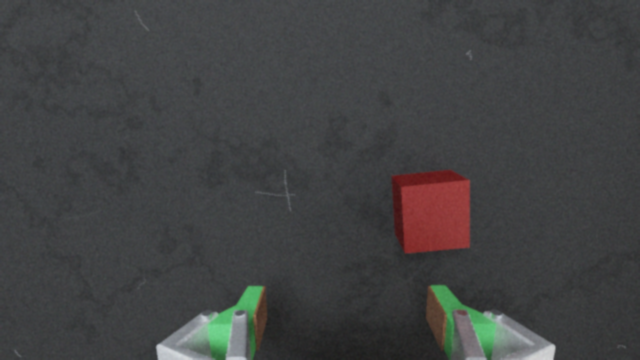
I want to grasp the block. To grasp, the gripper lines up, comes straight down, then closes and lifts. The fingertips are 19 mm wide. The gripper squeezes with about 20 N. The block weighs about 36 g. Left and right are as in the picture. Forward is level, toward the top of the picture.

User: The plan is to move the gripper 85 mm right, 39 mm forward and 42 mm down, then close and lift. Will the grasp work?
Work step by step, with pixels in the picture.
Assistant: Open fingertips: (410, 209) and (548, 208)
Their height above the table: 3 mm
Way in: a finger hits the block at (422, 207).
Answer: No.

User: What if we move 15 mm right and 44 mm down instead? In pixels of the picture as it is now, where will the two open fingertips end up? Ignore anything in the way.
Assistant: (300, 262) and (429, 262)

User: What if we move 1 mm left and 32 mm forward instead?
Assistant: (261, 248) and (429, 247)

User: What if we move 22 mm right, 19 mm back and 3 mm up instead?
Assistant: (308, 336) and (468, 336)

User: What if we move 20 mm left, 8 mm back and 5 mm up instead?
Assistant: (227, 321) and (390, 320)
